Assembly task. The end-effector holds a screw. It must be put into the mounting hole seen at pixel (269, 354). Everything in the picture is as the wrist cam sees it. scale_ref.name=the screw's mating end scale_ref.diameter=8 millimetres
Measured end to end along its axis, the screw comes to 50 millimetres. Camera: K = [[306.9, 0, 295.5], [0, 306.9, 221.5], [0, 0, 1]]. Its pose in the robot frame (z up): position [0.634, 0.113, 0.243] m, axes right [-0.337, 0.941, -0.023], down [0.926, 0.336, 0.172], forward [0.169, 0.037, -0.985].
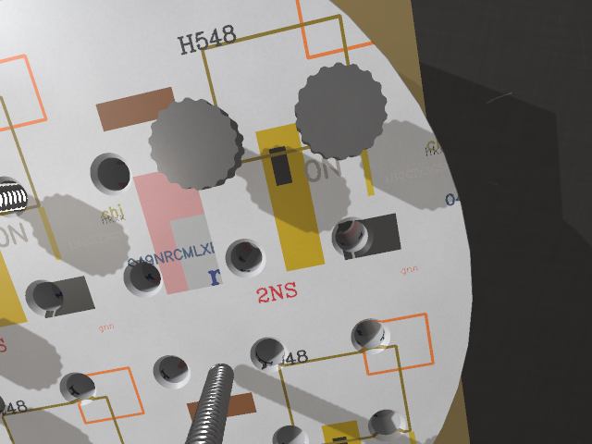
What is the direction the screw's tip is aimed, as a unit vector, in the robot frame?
[0.11, -0.08, -0.99]
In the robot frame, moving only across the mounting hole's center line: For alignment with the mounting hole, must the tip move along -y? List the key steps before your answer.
Move right ≈ 12.4 mm, along [-0.06, 1.00, 0.00]
Move to the far side ≈ -7.9 mm, along [1.00, 0.06, 0.00]
y: 12.4 × 1.0 + -7.9 × 0.06 = 11.9 mm
Final answer: No
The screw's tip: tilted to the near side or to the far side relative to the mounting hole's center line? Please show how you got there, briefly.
If it were straight, the screw would be seen about 39° from end-on
It's seen about 32° from end-on
Its rear end leans 39 - 32 = 7° to the near side, so its tip points to the far side
Final answer: Far side
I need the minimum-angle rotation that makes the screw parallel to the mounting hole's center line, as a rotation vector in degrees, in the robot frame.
[5, 6, 0]
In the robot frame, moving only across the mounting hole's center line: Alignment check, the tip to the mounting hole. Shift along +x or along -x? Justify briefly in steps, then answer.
Move right ≈ 12.4 mm, along [-0.06, 1.00, 0.00]
Move to the far side ≈ -7.9 mm, along [1.00, 0.06, 0.00]
x: 12.4 × -0.06 + -7.9 × 1.0 = -8.6 mm
Final answer: -x
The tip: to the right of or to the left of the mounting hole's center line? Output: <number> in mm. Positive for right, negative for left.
-12.4
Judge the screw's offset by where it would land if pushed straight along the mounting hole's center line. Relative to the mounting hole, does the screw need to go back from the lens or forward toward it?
Forward toward the lens, 7.9 mm.
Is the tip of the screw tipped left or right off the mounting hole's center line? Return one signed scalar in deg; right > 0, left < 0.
-5
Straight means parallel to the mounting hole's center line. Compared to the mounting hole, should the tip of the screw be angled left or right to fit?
Right.
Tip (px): (221, 375)
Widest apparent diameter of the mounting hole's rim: 30 px
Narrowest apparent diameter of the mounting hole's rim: 27 px
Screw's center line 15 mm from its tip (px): (212, 409)
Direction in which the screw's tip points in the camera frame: [-0.09, -0.09, 0.99]
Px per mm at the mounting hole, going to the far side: 2.9
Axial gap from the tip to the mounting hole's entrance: 4.3 mm
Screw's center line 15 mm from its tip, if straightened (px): (205, 414)
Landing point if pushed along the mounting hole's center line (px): (224, 365)
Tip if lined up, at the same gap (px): (267, 363)
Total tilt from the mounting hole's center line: 8°
